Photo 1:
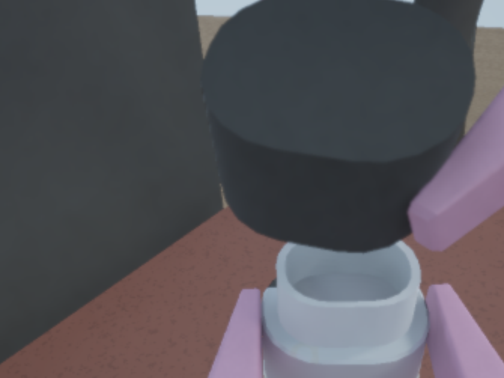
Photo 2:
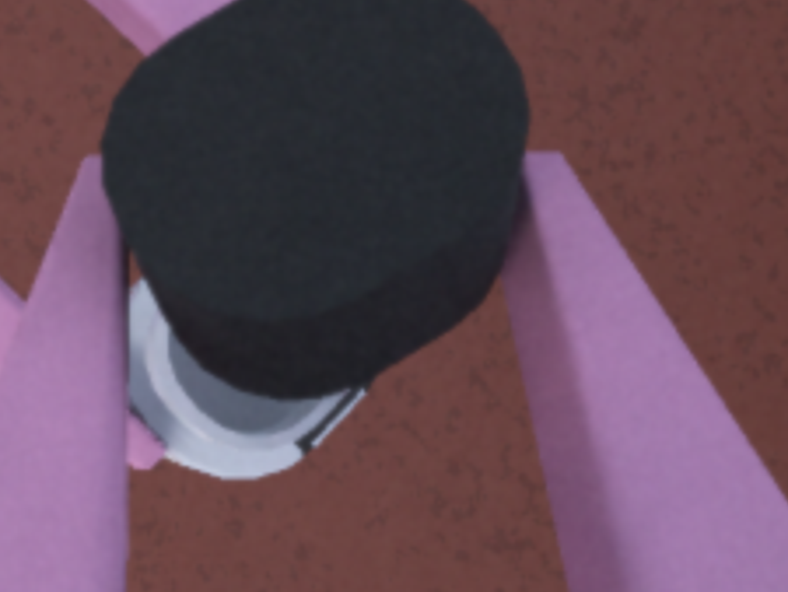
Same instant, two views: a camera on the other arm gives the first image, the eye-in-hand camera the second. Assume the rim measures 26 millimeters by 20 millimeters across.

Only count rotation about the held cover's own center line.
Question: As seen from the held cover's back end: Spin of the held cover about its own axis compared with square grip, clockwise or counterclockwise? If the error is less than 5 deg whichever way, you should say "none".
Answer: counterclockwise

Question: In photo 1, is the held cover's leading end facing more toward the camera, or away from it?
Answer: away

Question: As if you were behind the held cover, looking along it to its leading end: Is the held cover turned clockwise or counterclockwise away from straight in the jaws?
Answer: counterclockwise

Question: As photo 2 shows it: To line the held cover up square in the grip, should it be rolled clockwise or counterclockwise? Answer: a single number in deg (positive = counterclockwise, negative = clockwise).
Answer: -29.8
